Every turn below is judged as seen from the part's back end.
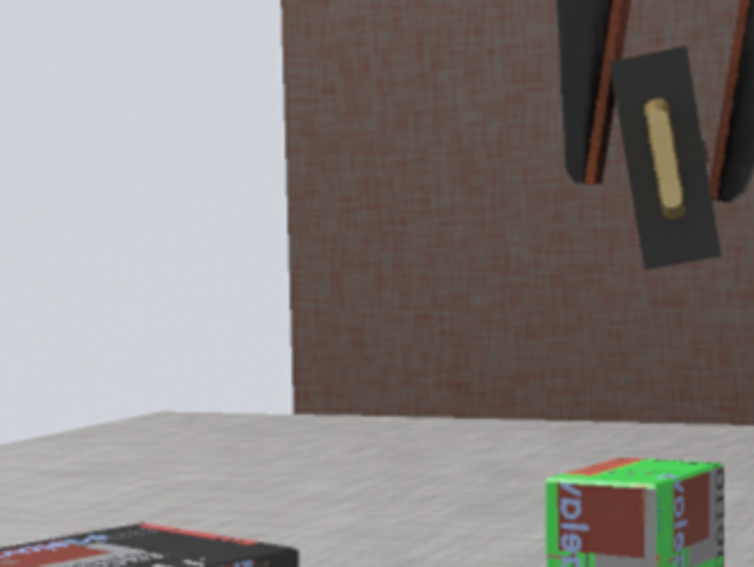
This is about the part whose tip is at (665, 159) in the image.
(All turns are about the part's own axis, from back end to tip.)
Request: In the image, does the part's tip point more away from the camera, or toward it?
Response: Toward

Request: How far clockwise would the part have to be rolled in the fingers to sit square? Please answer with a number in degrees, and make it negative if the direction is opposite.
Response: -19

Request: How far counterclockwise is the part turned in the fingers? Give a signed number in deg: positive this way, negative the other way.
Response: -19
